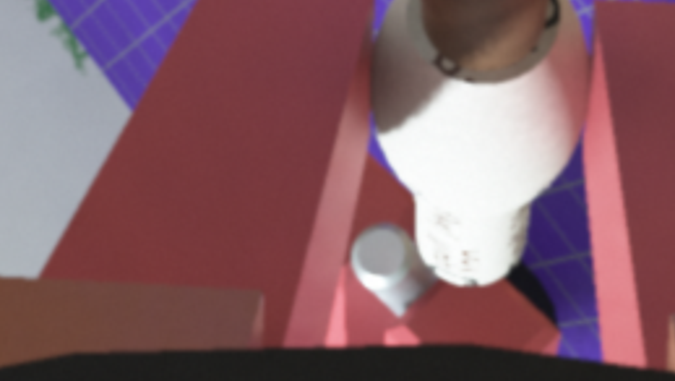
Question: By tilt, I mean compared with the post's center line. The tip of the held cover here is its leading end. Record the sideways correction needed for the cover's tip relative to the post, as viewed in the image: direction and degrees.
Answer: Right, 10°

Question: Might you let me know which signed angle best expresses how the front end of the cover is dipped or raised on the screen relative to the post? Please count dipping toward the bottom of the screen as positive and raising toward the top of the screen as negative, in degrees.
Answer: +6°

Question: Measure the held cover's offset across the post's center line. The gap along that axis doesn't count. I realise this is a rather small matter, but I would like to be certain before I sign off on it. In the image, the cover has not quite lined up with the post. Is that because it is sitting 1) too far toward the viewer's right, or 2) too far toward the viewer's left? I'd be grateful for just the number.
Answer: 1

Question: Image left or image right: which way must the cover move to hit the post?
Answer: Image left

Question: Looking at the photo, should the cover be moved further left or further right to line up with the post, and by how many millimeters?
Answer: Further left, 10.6 mm
